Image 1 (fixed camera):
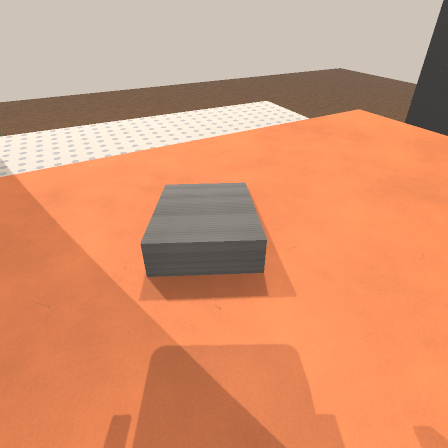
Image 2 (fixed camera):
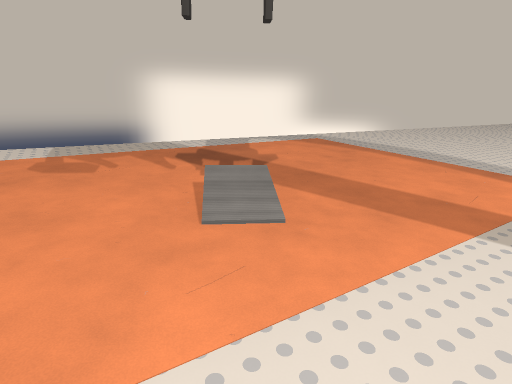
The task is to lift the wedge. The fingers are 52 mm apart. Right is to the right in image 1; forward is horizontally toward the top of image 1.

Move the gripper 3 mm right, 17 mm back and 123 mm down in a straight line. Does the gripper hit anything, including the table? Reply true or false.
true
